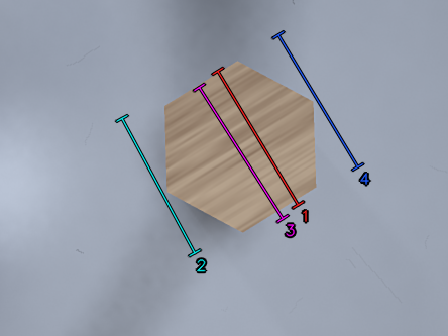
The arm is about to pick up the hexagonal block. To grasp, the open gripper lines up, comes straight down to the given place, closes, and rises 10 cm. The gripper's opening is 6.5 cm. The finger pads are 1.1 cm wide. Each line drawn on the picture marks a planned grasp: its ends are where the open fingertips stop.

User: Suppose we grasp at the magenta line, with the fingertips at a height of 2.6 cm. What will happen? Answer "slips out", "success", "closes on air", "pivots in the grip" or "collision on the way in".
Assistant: success
